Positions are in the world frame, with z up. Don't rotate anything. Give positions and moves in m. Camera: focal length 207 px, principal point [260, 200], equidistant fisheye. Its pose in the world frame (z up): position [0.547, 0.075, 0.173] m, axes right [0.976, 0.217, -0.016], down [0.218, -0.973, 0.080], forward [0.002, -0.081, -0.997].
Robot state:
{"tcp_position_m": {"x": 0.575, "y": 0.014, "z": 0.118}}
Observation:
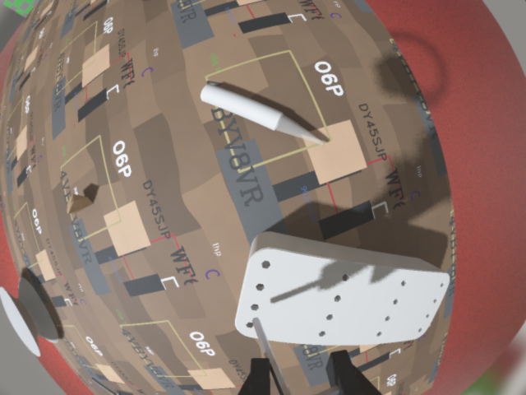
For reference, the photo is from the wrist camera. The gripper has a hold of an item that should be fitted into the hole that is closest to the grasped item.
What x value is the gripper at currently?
0.575 m
